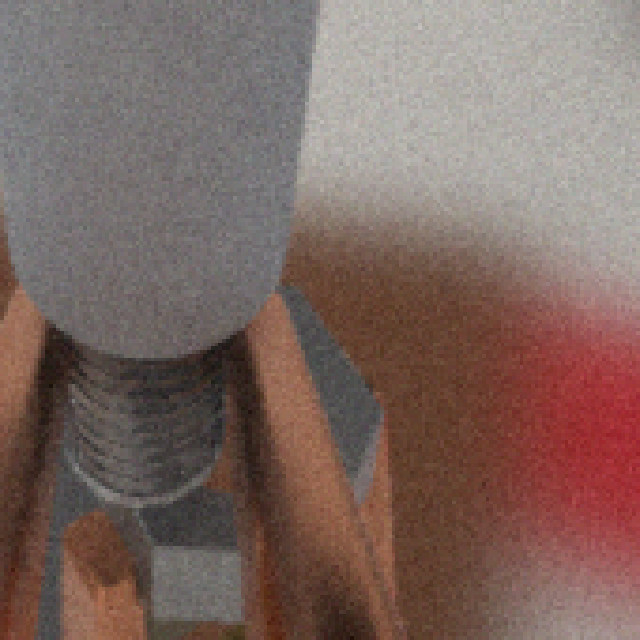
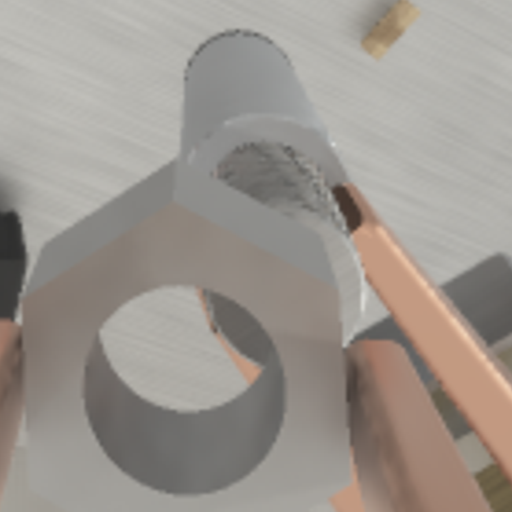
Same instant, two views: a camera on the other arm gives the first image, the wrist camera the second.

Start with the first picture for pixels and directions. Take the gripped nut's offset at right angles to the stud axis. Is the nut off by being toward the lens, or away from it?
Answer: Away from the lens, 5.7 mm.

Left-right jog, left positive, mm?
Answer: 10.5 mm

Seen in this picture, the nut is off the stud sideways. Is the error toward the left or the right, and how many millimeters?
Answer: Toward the right, 10.5 mm

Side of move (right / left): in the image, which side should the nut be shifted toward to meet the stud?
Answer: Left
